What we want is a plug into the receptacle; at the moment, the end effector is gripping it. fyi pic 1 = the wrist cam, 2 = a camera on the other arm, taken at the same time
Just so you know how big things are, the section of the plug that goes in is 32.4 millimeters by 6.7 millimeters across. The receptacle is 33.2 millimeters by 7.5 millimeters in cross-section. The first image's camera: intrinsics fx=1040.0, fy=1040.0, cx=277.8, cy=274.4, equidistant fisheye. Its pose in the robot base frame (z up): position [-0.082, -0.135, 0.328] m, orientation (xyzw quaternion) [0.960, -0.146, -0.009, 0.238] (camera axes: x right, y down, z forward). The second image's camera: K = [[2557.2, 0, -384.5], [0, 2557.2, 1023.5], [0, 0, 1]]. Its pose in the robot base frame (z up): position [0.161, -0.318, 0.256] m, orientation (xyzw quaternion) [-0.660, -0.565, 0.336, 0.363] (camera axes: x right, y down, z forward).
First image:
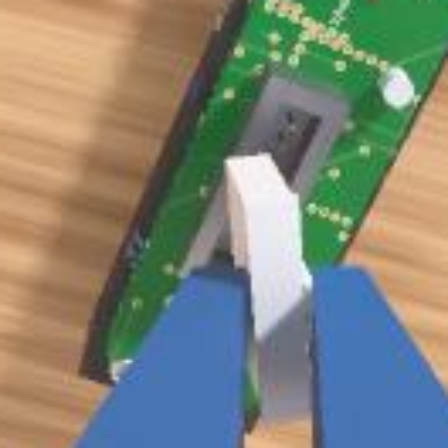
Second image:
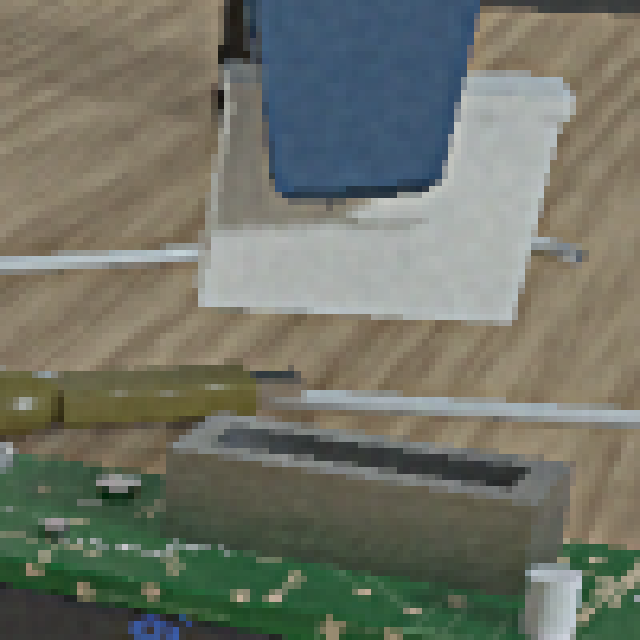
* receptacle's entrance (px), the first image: (262, 194)
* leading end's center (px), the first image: (254, 253)
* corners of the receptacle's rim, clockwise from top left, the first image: (282, 101), (323, 118), (243, 282), (204, 267)
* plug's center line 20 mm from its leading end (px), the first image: (275, 307)
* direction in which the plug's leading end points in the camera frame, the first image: [-0.17, -0.39, 0.90]
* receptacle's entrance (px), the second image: (367, 455)
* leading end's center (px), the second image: (351, 304)
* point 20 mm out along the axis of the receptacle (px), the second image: (390, 270)
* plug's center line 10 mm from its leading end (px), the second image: (369, 212)
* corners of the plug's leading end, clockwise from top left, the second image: (194, 284), (500, 300), (512, 325), (200, 309)
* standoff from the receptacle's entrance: 15.9 mm
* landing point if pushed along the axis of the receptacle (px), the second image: (334, 450)
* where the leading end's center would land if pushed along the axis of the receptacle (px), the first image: (251, 213)
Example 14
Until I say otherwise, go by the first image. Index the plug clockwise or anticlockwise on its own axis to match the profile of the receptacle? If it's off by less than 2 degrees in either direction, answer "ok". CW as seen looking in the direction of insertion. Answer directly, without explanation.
clockwise
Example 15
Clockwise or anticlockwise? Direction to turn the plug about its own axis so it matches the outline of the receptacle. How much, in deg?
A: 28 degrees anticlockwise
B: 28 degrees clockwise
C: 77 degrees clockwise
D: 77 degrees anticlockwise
B
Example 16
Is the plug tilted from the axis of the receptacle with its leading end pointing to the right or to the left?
left
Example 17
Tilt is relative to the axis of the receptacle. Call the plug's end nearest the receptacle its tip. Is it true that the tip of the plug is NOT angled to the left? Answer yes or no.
no
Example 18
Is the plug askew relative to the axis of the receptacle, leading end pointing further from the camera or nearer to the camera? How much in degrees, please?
further, 3 degrees
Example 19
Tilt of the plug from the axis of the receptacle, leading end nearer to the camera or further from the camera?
further
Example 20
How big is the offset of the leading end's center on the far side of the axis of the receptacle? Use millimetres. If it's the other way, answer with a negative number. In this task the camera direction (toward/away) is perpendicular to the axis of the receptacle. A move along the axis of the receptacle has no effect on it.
+3.2
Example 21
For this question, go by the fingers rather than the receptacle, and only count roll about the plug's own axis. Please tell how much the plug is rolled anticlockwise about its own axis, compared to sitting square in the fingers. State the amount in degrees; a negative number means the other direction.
+4
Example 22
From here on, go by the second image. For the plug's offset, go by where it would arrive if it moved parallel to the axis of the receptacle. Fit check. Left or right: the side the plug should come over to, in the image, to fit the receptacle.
Right
